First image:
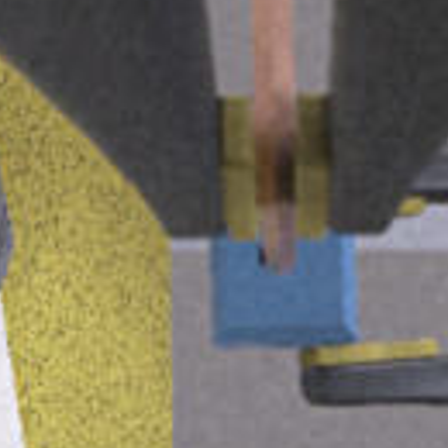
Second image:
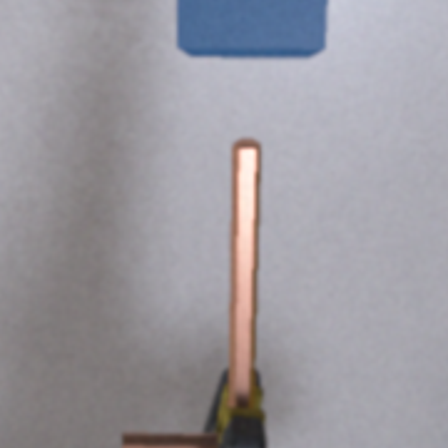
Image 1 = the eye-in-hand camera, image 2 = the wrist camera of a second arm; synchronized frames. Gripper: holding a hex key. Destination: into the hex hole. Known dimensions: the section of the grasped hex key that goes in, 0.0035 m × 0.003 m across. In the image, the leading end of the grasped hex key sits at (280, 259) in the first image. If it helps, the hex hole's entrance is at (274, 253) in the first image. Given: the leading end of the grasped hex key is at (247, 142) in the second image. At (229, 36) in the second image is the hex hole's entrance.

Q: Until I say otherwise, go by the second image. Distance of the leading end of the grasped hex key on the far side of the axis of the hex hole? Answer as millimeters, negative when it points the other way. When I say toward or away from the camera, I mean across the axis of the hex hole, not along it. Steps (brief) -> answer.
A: Tip at (247, 142), hex hole at (229, 36)
Gap along the axis ≈ 13.0 mm
Pushed straight in, it lands at (249, 38)
Its miss has a component of 1.8 px closer to the camera
Scale that way ≈ 2.64 px/mm
Offset = 1.8 / 2.64 = 0.7 mm
Final answer: -0.7
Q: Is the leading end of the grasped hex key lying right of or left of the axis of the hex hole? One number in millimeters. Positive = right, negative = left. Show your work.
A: Tip at (247, 142), hex hole at (229, 36)
Gap along the axis ≈ 13.0 mm
Pushed straight in, it lands at (249, 38)
Its miss has a component of 19.8 px right
Scale that way ≈ 8.74 px/mm
Offset = 19.8 / 8.74 = 2.3 mm
Final answer: 2.3
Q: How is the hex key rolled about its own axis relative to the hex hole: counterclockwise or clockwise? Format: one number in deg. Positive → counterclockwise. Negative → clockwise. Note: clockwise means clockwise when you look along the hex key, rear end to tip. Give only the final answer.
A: 0
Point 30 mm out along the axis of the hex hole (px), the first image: (270, 214)
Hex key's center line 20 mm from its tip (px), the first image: (279, 233)
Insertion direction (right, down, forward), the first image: [-0.01, 0.15, 0.99]
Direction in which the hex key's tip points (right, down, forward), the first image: [-0.01, 0.15, 0.99]
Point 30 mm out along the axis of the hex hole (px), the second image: (226, 263)
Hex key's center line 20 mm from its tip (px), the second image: (243, 286)
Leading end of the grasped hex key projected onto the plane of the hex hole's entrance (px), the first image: (281, 272)
